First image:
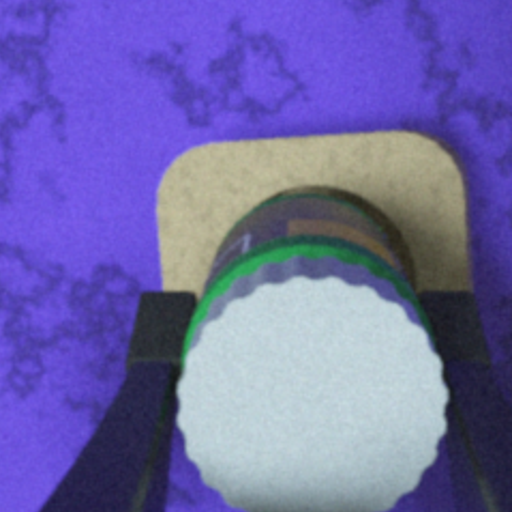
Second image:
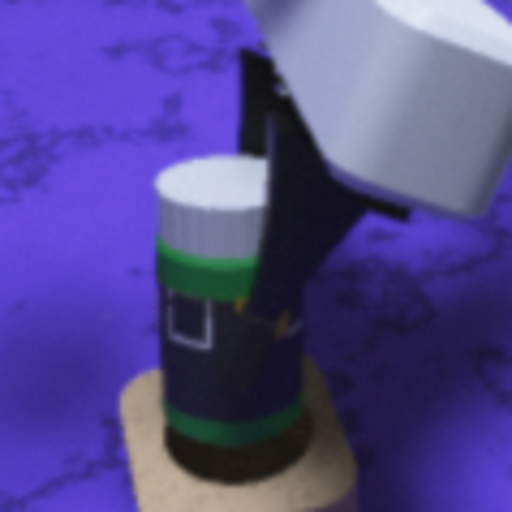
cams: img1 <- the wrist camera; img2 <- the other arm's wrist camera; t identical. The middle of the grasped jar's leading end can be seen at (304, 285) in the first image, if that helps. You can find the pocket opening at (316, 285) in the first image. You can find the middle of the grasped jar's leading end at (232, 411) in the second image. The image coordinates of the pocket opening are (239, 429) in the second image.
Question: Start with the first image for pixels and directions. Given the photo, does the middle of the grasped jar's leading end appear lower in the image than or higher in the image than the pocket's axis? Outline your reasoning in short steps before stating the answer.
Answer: Leading end at (304, 285), pocket at (316, 285)
Gap along the axis ≈ 7.4 mm
Pushed straight in, it lands at (312, 279)
Its miss has a component of 6.1 px up in the image
Scale that way ≈ 5.15 px/mm
Offset = 6.1 / 5.15 = 1.2 mm
=> Higher
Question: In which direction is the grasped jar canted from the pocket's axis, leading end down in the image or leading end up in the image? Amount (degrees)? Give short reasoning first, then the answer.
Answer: Leading end at (304, 285)
50 mm back along its center line: (310, 376)
If it were straight, that would be at (232, 347)
The difference has a component of 26.9 px down in the image
At about 7.23 px/mm, that's 26.9 / 7.23 = 3.7 mm
Its rear end leans asin(3.7 / 50) = 4° that way, so its leading end points up in the image
=> 4° up
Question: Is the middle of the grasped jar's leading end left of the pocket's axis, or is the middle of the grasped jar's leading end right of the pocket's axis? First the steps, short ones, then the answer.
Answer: Leading end at (304, 285), pocket at (316, 285)
Gap along the axis ≈ 7.4 mm
Pushed straight in, it lands at (312, 279)
Its miss has a component of 4.1 px left
Scale that way ≈ 5.11 px/mm
Offset = 4.1 / 5.11 = 0.8 mm
=> Left
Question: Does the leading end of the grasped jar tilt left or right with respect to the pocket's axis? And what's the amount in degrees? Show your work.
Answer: Leading end at (304, 285)
50 mm back along its center line: (310, 376)
If it were straight, that would be at (232, 347)
The difference has a component of 76.0 px right
At about 7.21 px/mm, that's 76.0 / 7.21 = 10.5 mm
Its rear end leans asin(10.5 / 50) = 12° that way, so its leading end points left
=> 12° left
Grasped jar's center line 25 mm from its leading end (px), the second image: (231, 322)
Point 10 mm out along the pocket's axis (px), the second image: (236, 400)
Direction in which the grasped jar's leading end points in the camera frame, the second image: [-0.02, 0.91, 0.42]
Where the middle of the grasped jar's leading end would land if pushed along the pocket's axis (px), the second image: (234, 432)
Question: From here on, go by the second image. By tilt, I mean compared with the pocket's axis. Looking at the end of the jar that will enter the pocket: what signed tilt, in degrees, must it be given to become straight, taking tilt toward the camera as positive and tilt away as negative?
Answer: -12°
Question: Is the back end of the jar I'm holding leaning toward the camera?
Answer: No.
